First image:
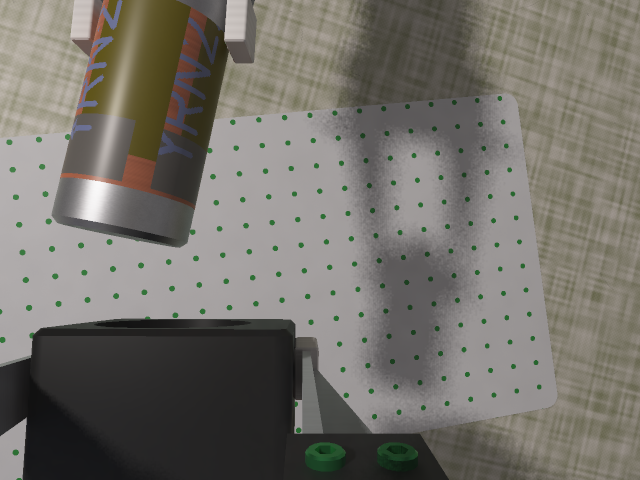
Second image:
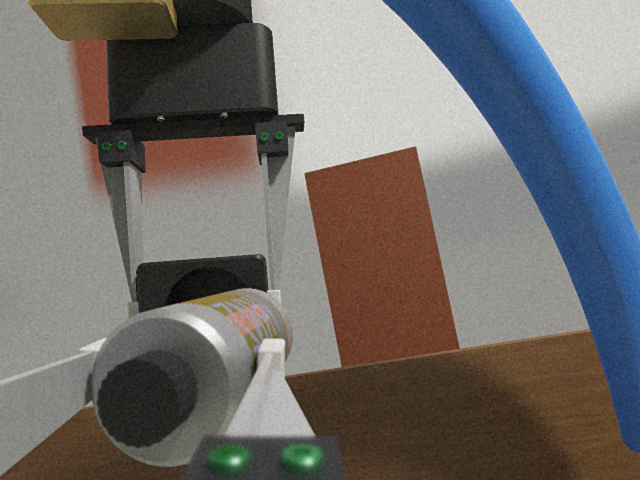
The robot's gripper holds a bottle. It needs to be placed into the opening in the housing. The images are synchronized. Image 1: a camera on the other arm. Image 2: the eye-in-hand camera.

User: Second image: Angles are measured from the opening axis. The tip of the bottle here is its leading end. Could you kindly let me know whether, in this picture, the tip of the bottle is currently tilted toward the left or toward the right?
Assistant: The tip is tilted toward the right.
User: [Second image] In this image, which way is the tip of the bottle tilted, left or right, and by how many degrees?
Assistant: Right, 11 degrees
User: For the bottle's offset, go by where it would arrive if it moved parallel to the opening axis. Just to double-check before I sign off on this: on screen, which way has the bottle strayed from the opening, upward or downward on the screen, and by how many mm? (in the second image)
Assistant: Downward, 7 mm
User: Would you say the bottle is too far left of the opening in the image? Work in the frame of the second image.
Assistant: No
